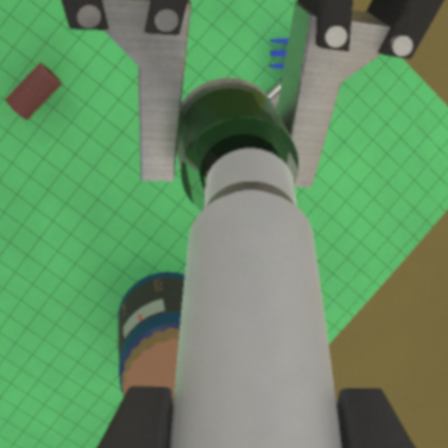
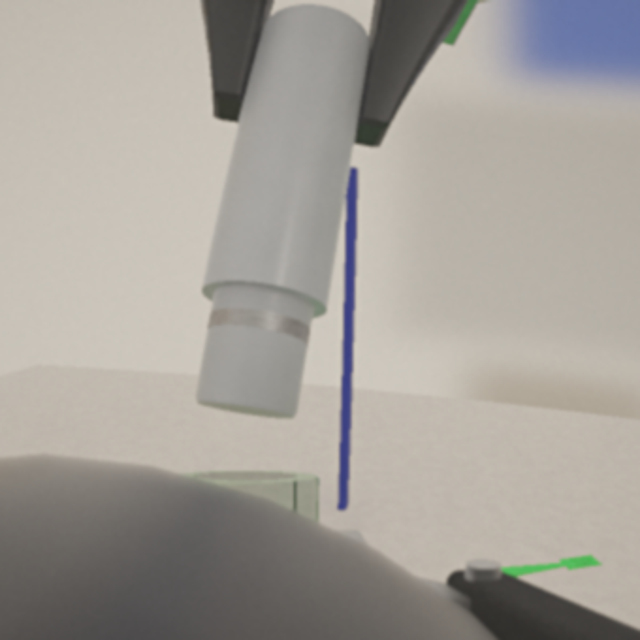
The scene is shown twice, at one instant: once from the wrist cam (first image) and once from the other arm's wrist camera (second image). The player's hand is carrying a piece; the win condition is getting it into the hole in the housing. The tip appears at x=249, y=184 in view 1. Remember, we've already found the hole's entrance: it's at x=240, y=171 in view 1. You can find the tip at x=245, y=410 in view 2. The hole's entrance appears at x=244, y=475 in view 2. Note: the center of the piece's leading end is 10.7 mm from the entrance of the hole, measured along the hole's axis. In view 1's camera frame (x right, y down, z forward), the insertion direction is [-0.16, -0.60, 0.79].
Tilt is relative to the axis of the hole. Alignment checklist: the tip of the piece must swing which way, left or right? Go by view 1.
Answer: left

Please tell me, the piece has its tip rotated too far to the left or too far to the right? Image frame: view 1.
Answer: Too far to the right.

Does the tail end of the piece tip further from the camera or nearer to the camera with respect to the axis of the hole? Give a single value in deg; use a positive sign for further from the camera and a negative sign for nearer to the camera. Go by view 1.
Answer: 1

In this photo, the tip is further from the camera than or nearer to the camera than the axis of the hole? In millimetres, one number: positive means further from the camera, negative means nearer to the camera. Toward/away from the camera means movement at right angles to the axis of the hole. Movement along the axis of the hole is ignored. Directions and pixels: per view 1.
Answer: -2.6
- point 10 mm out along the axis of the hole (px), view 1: x=249, y=195
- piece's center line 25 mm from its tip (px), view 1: x=251, y=270
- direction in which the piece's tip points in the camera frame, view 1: [0.00, -0.65, 0.76]
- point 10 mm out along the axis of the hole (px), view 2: x=245, y=414
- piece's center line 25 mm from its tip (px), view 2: x=270, y=262
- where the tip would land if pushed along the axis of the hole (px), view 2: x=245, y=477
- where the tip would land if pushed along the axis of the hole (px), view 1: x=241, y=159
